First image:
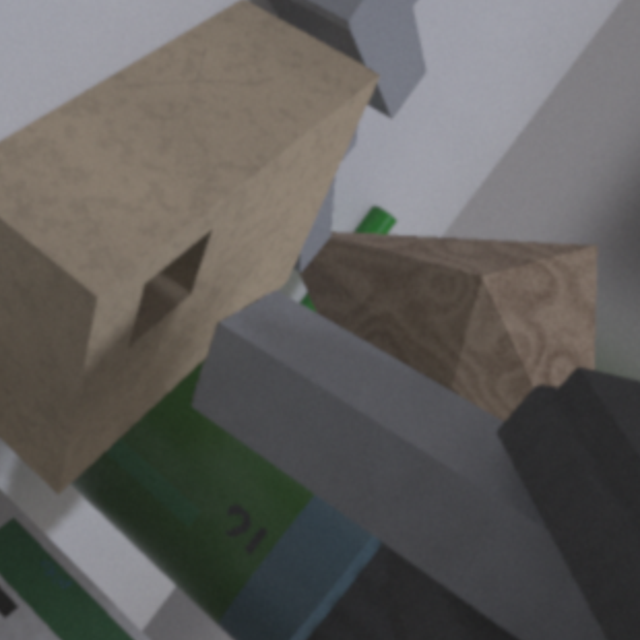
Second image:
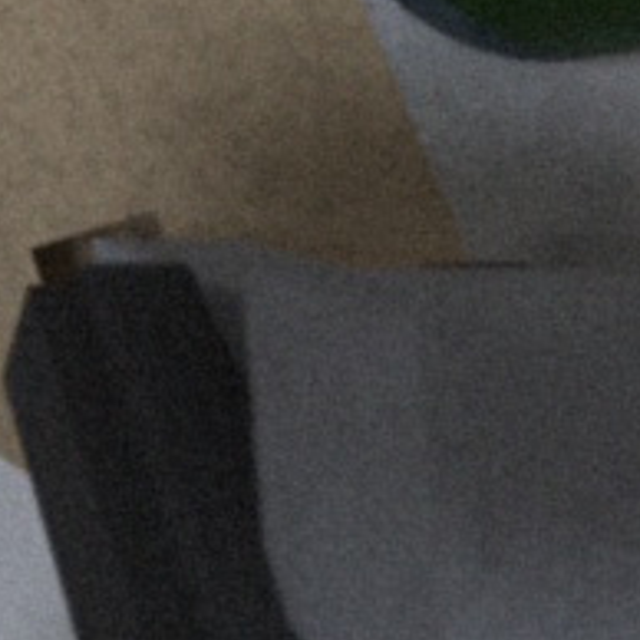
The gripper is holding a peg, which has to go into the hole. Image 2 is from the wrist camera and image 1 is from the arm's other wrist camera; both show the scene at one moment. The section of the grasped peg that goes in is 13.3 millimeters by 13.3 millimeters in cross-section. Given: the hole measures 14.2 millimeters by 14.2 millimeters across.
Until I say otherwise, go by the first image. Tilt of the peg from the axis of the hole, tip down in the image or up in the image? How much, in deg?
5° down
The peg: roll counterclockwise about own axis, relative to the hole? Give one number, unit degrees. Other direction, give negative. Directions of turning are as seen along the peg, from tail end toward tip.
-16
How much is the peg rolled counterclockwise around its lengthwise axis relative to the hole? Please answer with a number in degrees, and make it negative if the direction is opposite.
-16
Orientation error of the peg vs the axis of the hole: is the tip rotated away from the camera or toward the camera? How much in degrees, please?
8° away
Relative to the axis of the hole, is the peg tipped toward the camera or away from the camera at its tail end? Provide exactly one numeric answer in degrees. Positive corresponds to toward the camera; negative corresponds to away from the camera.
8
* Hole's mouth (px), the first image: [169, 289]
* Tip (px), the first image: [230, 344]
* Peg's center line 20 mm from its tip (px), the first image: [370, 435]
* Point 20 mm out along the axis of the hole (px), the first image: [292, 383]
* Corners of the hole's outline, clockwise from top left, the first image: [144, 283], [213, 228], [191, 294], [127, 349]
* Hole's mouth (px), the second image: [115, 295]
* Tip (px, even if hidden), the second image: [166, 307]
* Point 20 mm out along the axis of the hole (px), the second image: [199, 309]
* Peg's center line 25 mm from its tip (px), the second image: [252, 349]
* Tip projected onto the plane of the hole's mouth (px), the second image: [123, 300]
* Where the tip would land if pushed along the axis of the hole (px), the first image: [165, 294]
